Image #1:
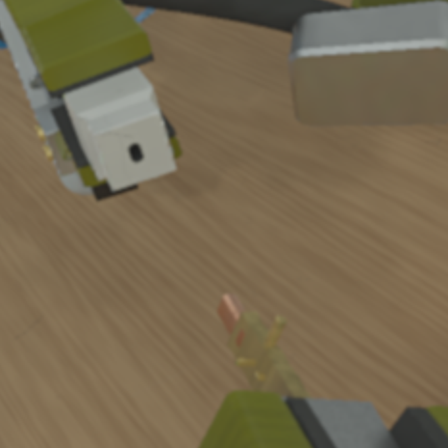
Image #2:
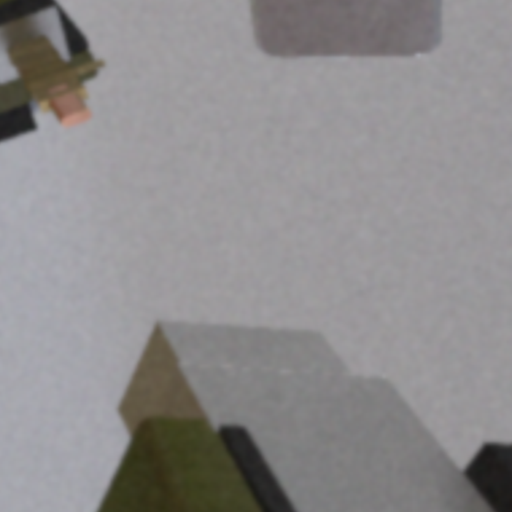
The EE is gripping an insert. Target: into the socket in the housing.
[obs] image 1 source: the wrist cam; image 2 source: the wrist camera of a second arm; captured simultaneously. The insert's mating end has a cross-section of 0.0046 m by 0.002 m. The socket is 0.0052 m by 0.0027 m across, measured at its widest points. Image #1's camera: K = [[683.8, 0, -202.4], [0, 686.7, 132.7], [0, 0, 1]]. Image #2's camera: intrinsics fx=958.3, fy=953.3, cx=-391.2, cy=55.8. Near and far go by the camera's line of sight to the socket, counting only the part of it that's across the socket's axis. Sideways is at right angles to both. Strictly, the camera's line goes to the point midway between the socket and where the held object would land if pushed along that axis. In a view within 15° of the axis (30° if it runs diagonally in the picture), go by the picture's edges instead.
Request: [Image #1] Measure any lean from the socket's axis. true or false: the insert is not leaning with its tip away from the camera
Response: true

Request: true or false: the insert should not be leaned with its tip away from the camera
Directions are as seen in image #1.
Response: false

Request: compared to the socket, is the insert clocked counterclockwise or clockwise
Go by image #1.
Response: clockwise

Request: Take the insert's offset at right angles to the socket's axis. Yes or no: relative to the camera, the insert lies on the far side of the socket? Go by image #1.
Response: No

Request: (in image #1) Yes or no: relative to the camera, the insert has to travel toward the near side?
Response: No

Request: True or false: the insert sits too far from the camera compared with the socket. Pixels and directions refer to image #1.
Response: False
